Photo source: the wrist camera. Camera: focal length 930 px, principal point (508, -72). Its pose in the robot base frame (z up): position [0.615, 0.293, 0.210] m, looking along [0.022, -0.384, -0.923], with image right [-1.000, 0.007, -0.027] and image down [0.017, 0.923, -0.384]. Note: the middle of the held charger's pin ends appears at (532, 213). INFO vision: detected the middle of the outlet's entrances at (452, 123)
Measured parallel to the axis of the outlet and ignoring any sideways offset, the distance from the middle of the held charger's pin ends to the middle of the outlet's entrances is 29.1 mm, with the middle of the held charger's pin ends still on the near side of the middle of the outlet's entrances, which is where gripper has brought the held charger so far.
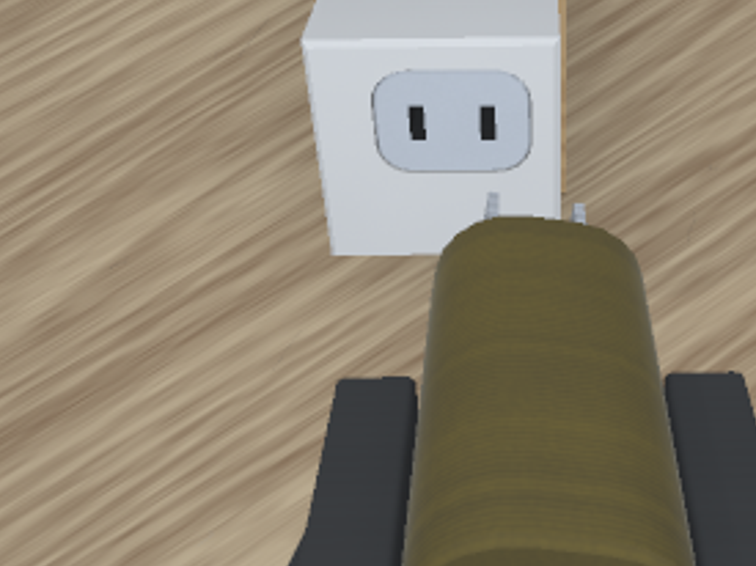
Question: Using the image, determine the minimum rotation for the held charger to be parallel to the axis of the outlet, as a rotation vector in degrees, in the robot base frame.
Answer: [-4, 0, -1]

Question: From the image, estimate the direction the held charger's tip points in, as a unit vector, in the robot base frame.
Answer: [0.01, -0.70, -0.71]

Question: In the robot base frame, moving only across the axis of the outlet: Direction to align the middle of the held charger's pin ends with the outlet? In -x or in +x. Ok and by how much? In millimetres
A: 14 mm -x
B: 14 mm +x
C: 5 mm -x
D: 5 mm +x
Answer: B

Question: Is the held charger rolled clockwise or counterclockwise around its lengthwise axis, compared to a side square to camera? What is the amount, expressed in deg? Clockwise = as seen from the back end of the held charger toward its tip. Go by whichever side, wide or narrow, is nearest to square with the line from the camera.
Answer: 11 deg clockwise

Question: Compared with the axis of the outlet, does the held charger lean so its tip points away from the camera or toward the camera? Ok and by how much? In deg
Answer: 4 deg away

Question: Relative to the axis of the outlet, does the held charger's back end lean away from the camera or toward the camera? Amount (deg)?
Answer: 4 deg toward

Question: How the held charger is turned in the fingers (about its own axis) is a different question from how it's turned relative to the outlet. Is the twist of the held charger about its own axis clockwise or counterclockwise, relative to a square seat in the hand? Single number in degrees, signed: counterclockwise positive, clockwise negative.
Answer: -10

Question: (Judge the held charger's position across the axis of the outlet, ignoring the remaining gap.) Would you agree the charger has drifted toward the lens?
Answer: Yes

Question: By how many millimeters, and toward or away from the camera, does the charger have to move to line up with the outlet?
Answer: 7 mm away from the camera.

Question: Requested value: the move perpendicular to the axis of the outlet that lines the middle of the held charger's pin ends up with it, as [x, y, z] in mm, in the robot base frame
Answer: [14.3, 3.8, -4.4]

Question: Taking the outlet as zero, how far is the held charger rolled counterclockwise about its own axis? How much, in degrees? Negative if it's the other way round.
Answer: -10

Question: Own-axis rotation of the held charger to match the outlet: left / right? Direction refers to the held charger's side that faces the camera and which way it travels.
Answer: left

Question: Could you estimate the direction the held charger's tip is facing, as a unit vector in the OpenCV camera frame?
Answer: [0.00, -0.37, 0.93]

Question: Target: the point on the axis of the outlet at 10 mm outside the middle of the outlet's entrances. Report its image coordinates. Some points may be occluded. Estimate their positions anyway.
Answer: (448, 159)

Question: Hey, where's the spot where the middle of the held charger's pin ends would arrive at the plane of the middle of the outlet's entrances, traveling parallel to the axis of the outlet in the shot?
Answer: (531, 95)
